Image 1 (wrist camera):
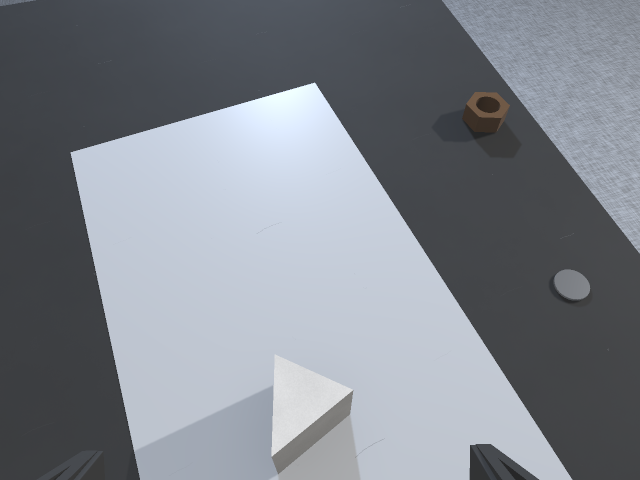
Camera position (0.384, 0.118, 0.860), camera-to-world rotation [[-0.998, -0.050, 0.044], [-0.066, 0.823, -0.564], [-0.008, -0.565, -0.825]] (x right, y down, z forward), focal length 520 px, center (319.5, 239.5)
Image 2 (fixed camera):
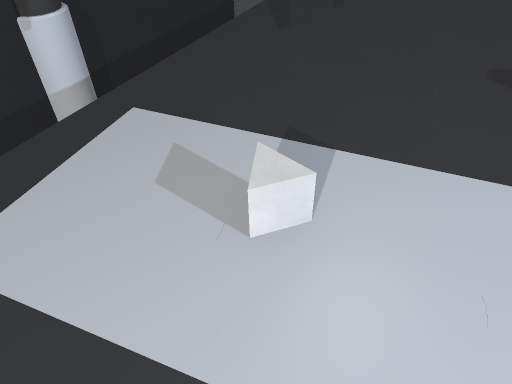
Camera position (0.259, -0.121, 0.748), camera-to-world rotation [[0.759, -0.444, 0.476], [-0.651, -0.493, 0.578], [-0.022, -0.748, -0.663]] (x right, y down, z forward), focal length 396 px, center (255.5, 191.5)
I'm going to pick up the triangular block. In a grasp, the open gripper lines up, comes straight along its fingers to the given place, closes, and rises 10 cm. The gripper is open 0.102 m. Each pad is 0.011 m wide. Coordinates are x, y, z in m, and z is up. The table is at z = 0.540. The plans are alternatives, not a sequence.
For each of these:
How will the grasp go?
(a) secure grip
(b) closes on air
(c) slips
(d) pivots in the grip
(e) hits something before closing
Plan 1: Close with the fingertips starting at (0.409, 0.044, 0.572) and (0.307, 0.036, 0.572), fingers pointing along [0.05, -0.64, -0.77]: e
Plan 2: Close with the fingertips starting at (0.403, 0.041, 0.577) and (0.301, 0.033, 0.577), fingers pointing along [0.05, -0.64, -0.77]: e
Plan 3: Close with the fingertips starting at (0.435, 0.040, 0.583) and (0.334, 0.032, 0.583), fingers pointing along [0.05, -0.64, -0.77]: c
